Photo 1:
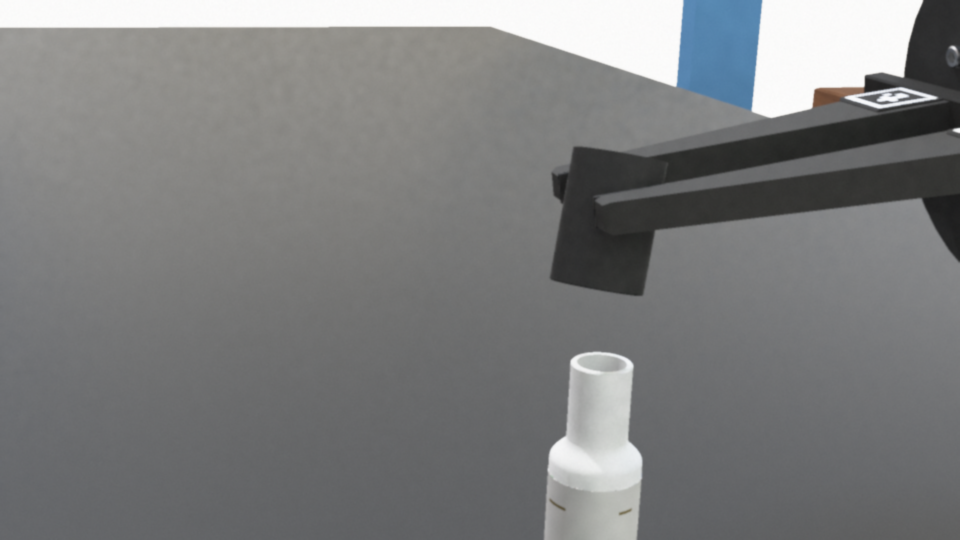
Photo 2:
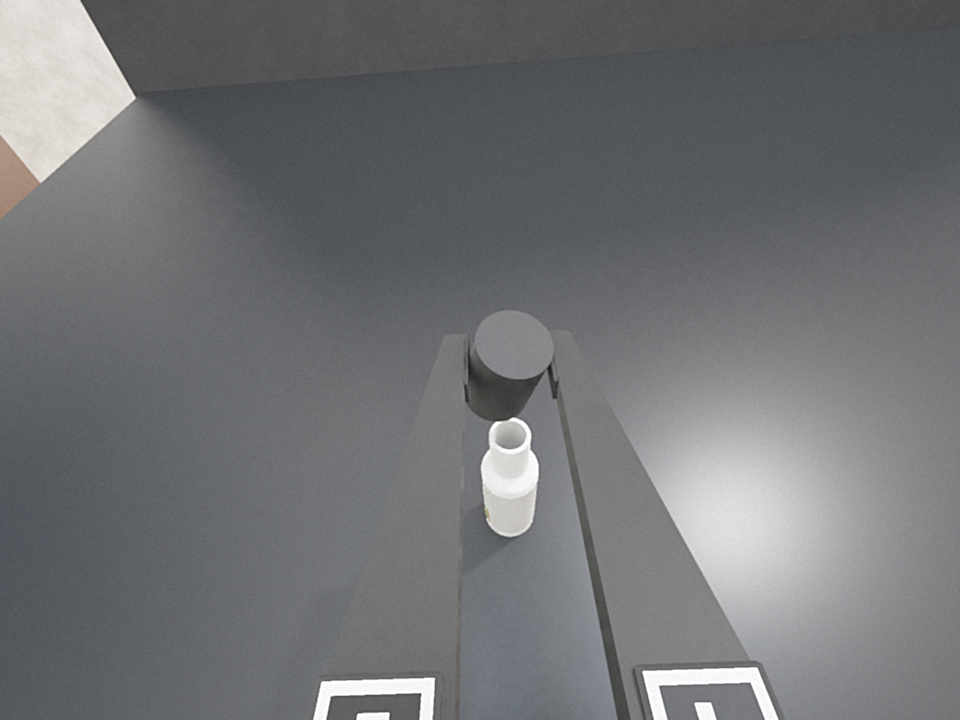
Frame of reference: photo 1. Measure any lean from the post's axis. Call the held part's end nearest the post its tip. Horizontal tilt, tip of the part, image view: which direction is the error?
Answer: Left
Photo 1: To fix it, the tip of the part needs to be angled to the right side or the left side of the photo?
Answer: It needs to be angled to the right side.
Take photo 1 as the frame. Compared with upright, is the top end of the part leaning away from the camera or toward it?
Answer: away
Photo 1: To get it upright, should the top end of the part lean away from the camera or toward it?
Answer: toward
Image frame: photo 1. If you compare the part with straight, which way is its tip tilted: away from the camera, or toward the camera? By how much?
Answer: Toward the camera, 14 degrees
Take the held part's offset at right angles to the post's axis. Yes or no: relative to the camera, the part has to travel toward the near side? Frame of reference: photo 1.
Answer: No
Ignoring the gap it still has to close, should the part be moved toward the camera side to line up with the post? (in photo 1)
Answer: No
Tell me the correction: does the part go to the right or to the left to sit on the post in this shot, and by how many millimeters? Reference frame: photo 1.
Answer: To the right, 2.2 millimeters
